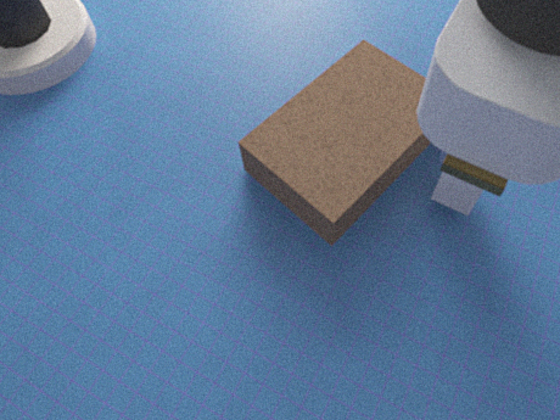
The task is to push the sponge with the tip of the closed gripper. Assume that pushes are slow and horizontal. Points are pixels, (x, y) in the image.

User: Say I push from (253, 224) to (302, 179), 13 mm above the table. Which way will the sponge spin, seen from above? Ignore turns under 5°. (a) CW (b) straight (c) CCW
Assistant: b
